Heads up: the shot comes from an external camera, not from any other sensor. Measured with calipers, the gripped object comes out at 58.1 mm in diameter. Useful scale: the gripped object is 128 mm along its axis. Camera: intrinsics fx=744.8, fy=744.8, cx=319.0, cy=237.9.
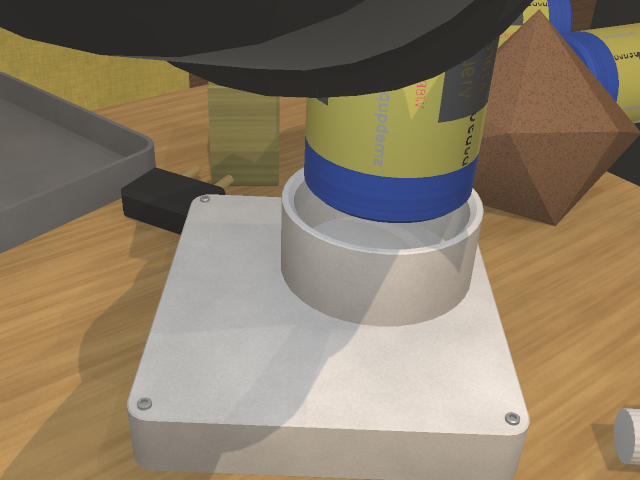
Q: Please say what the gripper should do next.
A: It's lined up and straight, so slide it straight in.
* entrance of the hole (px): (382, 197)
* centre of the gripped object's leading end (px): (387, 182)
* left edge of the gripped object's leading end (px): (310, 174)
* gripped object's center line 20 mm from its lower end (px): (392, 129)
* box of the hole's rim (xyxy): [294, 157, 471, 245]
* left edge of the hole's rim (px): (295, 189)
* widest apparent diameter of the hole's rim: 177 px
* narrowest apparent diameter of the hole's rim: 87 px
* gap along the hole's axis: 7 mm
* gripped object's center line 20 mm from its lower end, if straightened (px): (392, 129)
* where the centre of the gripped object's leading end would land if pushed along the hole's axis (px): (385, 199)
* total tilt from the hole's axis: 0.3°
